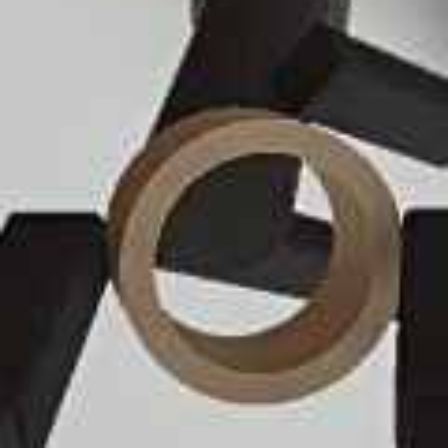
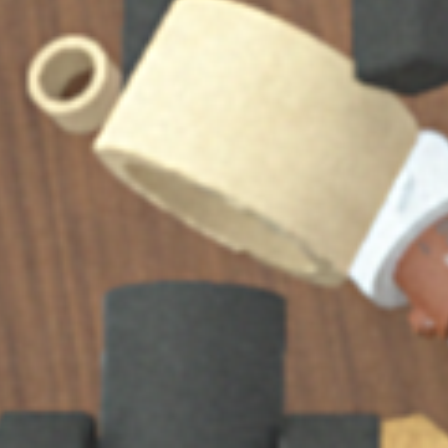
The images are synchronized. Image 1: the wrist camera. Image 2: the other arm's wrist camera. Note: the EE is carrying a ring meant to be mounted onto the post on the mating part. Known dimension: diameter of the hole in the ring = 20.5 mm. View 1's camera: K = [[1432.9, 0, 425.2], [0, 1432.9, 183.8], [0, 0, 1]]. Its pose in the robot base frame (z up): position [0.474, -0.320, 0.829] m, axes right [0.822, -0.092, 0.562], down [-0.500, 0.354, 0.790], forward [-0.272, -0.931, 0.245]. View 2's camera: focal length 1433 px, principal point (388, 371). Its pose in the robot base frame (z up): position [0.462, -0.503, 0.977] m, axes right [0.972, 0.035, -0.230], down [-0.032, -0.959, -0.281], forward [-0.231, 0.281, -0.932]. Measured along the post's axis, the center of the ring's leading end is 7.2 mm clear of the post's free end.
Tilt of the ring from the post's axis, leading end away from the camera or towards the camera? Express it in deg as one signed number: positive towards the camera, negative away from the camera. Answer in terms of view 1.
-25
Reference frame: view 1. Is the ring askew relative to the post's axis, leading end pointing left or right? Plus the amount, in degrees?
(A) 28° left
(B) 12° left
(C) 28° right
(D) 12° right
B
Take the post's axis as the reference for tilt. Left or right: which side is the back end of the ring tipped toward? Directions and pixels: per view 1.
Right
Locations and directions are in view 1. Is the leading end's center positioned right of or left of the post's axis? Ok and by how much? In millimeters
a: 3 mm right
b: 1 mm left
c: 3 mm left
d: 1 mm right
a
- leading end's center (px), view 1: (236, 237)
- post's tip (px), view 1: (210, 203)
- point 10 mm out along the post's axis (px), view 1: (196, 250)
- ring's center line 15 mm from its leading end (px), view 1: (265, 262)
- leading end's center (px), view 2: (219, 219)
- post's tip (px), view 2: (196, 299)
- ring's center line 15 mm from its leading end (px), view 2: (293, 83)
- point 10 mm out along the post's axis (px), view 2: (198, 197)
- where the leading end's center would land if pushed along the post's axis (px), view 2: (217, 293)
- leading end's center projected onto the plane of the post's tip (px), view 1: (245, 203)
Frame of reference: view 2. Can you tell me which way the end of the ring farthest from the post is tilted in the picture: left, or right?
Right
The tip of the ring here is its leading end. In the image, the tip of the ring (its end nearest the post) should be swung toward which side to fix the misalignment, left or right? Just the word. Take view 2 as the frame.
right
